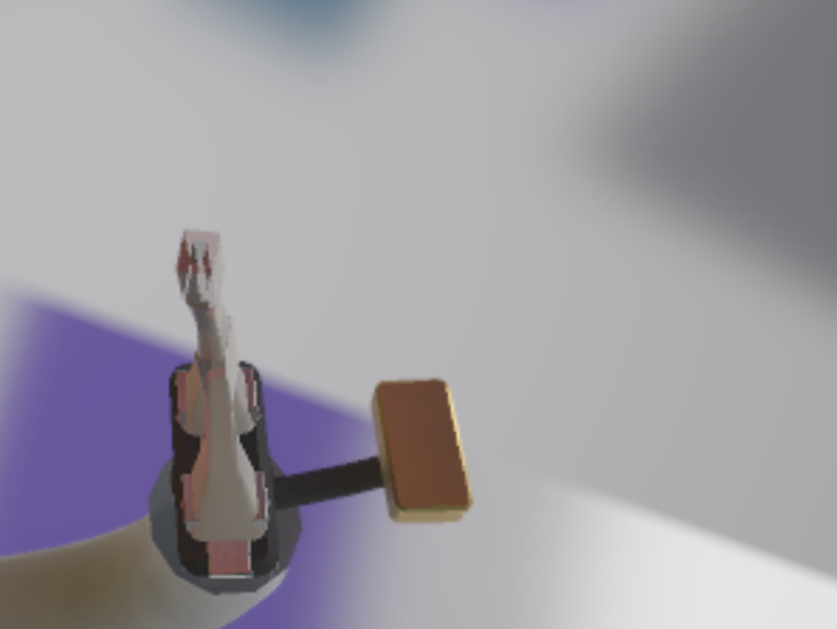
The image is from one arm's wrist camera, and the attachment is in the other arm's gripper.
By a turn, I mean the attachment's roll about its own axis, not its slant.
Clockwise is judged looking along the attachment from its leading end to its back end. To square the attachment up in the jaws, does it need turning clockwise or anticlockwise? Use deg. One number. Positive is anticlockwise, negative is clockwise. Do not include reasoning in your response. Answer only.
13
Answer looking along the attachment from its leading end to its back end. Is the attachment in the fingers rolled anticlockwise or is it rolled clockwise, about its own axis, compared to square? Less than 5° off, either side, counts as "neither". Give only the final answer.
clockwise
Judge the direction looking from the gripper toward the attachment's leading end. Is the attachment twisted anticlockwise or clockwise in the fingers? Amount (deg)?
13° anticlockwise
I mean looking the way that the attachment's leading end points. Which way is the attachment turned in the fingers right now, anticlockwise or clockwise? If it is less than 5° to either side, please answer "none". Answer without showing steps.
anticlockwise
